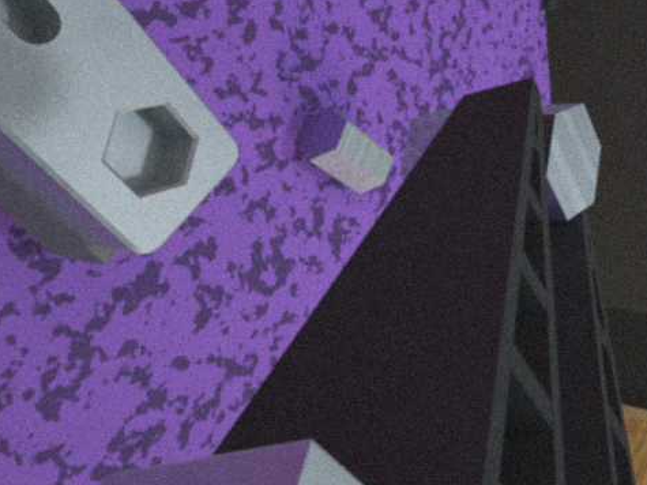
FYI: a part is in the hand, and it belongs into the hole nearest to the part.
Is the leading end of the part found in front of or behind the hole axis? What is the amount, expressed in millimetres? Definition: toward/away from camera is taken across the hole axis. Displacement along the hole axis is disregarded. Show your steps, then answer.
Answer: Leading end at [435, 160], hole at [153, 148]
Gap along the axis ≈ 84.8 mm
Pushed straight in, it lands at [180, 159]
Its miss has a component of 27.0 px away from the viewer
Scale that way ≈ 3.66 px/mm
Offset = 27.0 / 3.66 = 7.4 mm
So: behind, 7.4 mm
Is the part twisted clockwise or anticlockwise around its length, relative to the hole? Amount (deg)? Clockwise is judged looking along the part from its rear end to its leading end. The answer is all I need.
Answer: 0°
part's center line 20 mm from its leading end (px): [514, 160]
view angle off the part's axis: 52°
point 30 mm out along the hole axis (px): [233, 147]
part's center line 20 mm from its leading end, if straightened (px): [514, 160]
